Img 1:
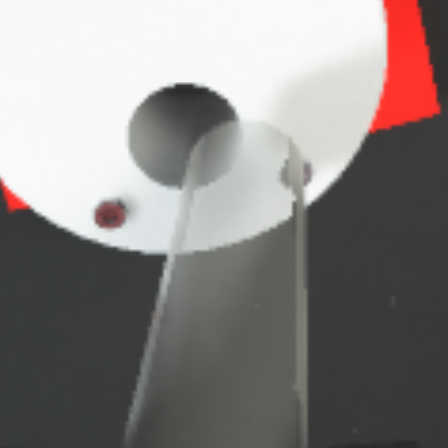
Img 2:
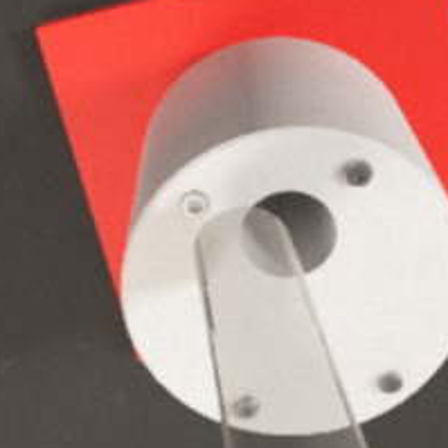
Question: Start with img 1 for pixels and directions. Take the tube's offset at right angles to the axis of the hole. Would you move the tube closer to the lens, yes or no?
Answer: Yes
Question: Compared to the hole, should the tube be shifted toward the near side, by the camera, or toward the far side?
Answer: Toward the near side, 3 mm.
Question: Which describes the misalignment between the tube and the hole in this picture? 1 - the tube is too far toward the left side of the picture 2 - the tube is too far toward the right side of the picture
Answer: 2
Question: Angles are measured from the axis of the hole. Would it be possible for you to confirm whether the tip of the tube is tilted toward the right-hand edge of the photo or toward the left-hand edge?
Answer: It is tilted toward the right-hand edge.
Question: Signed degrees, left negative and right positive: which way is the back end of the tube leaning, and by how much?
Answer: -5°
